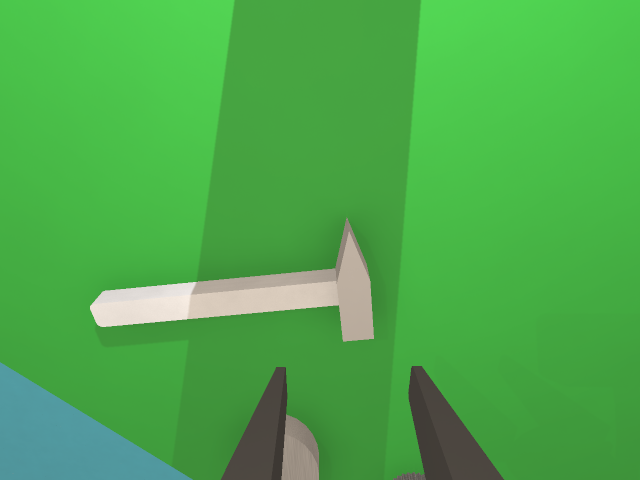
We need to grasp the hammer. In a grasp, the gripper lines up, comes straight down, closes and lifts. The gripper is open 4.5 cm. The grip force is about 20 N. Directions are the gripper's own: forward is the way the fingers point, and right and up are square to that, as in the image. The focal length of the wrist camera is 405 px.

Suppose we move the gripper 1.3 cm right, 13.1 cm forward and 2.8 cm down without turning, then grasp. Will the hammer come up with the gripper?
No.

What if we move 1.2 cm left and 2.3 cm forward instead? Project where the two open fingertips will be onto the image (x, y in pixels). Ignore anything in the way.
(260, 339) and (368, 339)

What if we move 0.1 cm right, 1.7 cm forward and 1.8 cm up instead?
(290, 313) and (408, 312)

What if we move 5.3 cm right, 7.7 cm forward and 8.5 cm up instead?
(409, 106) and (511, 106)

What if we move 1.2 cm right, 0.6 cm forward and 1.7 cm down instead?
(319, 401) and (432, 400)
